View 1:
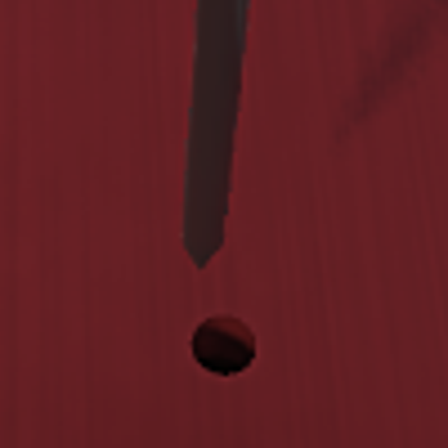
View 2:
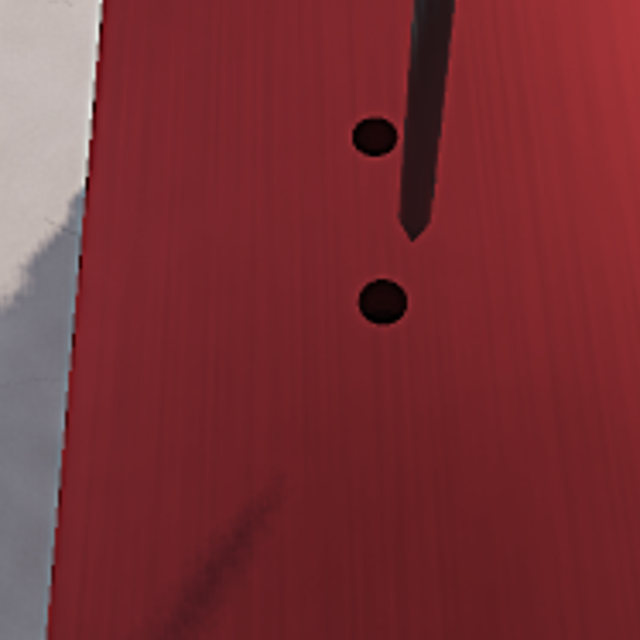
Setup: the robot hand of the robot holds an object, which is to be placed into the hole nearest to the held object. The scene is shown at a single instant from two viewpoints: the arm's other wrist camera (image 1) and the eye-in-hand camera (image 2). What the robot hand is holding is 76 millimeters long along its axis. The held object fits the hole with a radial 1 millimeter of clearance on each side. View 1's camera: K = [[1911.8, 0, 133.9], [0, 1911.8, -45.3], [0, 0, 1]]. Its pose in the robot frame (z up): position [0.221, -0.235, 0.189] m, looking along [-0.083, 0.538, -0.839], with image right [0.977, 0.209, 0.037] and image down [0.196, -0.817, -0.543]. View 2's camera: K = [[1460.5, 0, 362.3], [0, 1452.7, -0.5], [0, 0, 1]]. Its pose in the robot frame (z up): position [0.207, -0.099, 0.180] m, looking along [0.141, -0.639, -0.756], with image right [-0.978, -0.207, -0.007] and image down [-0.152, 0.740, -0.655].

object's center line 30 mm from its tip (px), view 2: (427, 71)
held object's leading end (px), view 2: (412, 239)
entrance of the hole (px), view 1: (223, 345)
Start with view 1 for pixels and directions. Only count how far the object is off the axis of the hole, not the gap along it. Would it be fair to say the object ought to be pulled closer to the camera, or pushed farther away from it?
pushed
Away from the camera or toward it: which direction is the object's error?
Toward the camera.
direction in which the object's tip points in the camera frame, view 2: [-0.02, 0.60, 0.80]
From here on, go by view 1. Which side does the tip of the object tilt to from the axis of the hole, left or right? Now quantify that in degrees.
right, 1°
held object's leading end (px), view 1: (199, 267)
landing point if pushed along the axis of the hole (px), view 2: (409, 299)
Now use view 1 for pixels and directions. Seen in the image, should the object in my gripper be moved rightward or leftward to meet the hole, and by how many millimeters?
Rightward, 2.8 mm
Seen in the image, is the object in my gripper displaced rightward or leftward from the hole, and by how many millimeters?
Leftward, 2.8 mm
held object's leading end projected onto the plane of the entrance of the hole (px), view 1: (189, 347)
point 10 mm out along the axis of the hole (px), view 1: (233, 288)
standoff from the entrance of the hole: 13.9 mm
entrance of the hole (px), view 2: (383, 302)
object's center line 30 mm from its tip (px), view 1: (219, 45)
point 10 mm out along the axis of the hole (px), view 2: (383, 259)
